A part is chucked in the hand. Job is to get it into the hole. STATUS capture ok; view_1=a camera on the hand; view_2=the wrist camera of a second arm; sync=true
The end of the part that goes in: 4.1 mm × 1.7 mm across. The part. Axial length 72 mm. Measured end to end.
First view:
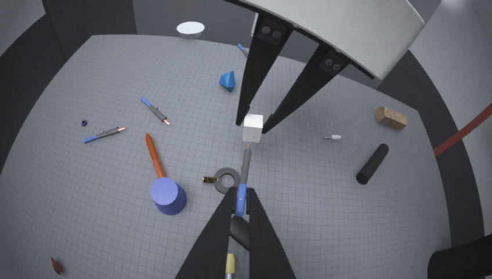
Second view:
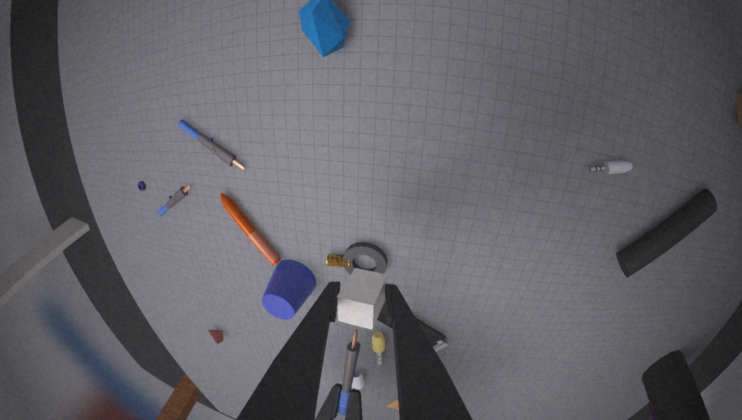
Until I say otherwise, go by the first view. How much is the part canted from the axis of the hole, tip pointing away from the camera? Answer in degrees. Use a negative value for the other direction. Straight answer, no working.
14
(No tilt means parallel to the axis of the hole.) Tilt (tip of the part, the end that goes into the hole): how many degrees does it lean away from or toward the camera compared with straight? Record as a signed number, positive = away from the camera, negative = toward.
14°
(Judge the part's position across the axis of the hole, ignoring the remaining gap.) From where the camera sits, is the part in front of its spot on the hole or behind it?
in front
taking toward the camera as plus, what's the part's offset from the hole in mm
+8 mm
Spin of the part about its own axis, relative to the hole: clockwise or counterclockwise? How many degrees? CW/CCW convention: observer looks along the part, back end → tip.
Hard to tell from this view: somewhere between 14° clockwise and 26° counterclockwise. I'd look again from closer, or from another side.
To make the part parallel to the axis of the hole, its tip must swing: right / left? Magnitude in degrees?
2° left
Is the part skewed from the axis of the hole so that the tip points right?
Yes
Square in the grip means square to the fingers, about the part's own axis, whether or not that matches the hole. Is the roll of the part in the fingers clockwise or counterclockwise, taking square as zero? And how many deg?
Can't tell exactly from this view: probably between 10° clockwise and 30° counterclockwise. I'd look again from closer, or from another side.
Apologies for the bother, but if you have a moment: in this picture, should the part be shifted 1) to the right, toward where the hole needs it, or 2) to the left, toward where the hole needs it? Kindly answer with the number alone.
1
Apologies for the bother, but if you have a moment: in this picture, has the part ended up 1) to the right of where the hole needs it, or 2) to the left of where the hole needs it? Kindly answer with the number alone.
2
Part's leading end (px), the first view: [248, 144]
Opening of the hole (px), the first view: [253, 137]
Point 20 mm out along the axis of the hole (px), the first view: [253, 154]
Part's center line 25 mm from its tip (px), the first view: [246, 163]
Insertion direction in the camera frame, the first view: [0.07, -0.80, 0.59]
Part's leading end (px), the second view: [356, 330]
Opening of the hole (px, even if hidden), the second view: [370, 305]
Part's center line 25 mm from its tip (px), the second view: [350, 363]
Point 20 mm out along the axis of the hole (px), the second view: [369, 330]
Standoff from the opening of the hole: 14 mm
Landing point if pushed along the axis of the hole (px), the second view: [356, 312]
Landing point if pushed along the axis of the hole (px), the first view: [249, 132]
